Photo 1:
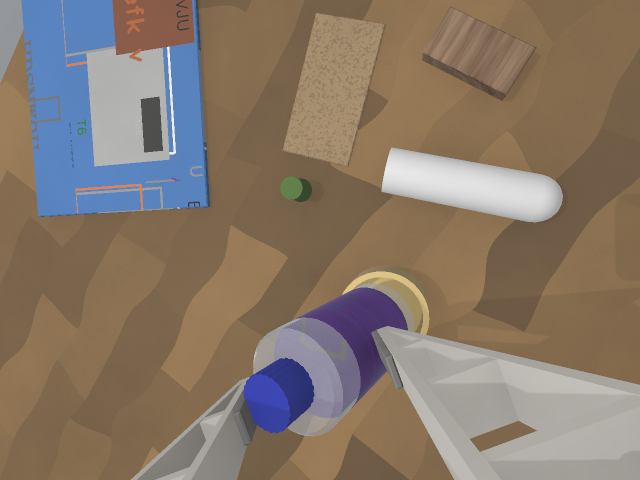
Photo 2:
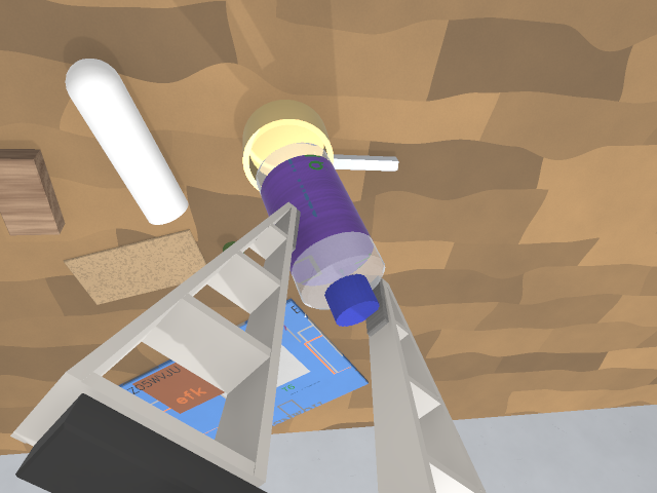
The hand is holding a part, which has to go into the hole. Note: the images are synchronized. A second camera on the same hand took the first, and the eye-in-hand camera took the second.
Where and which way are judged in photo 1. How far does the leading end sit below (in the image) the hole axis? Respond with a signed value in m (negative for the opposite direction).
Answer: 0.000
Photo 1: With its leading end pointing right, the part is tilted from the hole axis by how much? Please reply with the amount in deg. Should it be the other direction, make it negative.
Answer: 19.9
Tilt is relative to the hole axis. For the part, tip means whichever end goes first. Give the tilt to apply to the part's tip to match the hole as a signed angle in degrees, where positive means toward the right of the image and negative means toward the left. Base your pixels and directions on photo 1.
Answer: -19.9°
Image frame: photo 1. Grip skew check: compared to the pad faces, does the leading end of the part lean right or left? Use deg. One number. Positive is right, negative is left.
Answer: 33.6
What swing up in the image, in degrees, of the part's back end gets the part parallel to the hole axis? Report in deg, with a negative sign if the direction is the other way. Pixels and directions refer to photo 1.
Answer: 4.8
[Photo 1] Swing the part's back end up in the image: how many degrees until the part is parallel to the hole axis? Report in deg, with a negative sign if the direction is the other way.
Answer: 4.8
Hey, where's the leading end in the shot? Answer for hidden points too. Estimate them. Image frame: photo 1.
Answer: (378, 320)
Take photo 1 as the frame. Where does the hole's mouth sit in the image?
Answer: (382, 316)
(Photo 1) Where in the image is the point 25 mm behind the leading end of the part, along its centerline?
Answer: (352, 339)
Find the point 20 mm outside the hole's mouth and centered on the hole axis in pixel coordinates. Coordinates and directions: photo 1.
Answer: (379, 328)
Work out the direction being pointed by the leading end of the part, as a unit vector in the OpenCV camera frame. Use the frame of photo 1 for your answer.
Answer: [0.54, -0.13, 0.83]
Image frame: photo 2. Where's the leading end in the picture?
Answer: (291, 169)
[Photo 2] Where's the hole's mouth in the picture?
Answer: (288, 161)
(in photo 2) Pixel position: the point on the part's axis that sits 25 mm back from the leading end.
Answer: (310, 209)
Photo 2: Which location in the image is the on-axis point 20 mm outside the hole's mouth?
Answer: (292, 184)
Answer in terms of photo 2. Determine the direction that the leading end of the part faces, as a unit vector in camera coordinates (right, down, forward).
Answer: [-0.36, -0.77, 0.52]
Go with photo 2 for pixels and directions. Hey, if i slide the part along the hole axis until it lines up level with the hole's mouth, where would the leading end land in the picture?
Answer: (290, 163)
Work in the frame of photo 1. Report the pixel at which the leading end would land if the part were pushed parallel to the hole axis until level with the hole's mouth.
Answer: (379, 317)
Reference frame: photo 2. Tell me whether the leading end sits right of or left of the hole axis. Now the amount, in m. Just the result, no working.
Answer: 0.001 m right
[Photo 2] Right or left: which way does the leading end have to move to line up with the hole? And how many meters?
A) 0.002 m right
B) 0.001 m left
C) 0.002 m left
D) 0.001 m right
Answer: B
